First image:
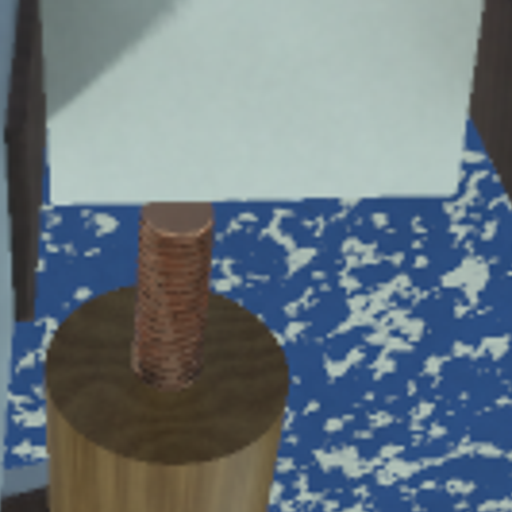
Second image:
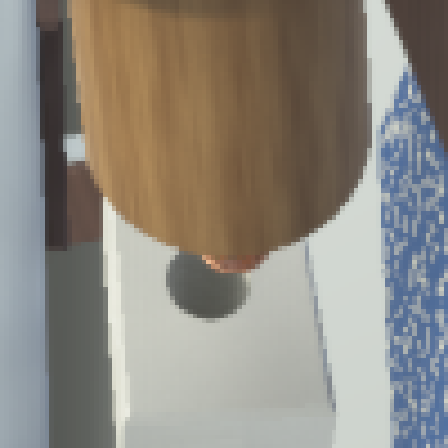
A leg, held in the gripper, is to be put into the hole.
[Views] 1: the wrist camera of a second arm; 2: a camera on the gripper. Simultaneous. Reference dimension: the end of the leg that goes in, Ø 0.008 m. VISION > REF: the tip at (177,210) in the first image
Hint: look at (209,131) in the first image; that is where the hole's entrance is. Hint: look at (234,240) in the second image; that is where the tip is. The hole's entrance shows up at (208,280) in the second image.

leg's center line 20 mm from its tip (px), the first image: (167,355)
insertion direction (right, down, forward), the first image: [-0.01, -0.85, -0.52]
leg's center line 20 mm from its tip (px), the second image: (226,134)
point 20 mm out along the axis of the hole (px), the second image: (214,172)
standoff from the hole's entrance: 12.2 mm
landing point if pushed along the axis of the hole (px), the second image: (230,304)
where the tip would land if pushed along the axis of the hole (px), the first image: (178,119)
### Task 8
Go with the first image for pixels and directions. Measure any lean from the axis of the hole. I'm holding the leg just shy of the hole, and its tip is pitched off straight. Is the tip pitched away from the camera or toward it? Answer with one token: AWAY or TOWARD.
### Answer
AWAY
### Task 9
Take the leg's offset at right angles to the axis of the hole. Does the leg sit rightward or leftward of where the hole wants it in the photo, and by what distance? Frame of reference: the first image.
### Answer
Leftward, 3.1 mm
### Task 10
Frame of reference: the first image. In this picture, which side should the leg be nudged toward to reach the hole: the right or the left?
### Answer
It should be nudged toward the right.
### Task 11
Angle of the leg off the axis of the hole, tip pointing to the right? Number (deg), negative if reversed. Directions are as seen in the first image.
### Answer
3
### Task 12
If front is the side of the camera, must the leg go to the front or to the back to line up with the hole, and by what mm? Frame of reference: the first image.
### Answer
To the front, 1.8 mm.
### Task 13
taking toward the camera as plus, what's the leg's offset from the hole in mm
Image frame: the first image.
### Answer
-1.8 mm
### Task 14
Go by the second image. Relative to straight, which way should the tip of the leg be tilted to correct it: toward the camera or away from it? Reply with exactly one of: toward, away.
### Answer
toward
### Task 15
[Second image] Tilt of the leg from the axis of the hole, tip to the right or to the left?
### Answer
right
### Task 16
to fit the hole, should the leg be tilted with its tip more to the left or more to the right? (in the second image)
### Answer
left
